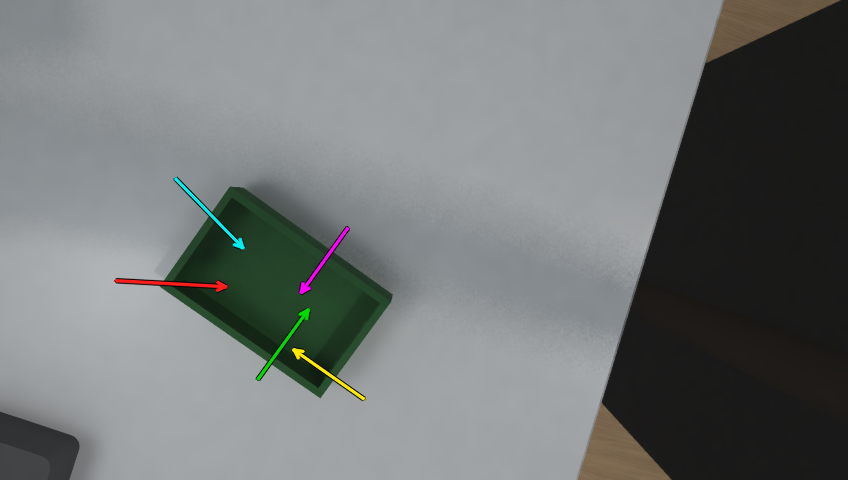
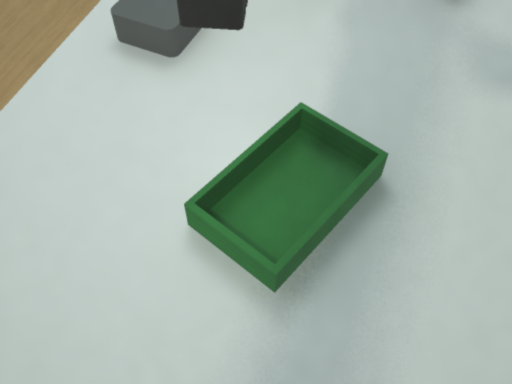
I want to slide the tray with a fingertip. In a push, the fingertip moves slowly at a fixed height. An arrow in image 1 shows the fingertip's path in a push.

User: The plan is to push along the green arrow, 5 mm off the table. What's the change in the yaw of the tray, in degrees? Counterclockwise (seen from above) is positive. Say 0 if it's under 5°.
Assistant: 30
